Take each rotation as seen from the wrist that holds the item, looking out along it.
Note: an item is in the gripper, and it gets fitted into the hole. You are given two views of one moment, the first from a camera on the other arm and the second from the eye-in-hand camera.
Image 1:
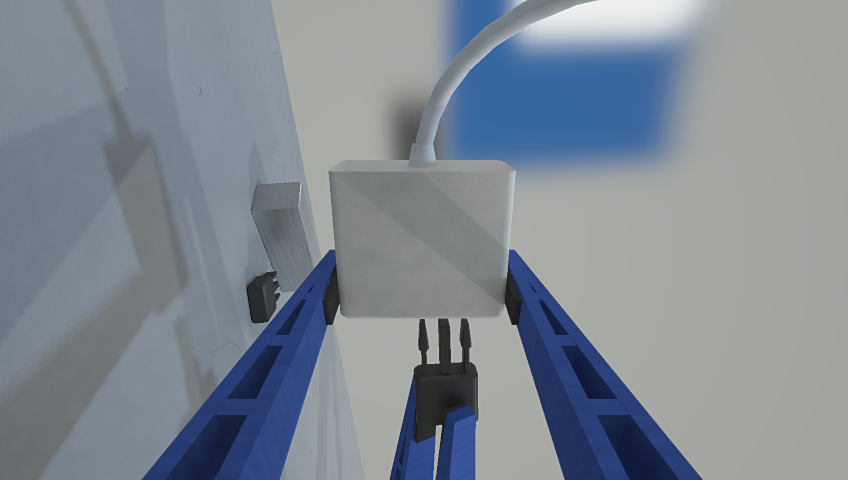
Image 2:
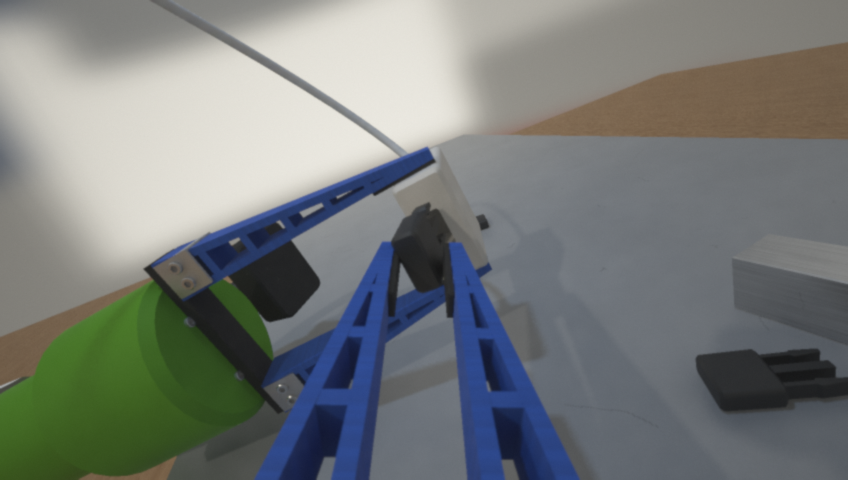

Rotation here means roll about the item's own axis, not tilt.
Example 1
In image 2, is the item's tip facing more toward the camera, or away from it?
Away

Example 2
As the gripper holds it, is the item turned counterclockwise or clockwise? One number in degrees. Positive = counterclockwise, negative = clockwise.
27
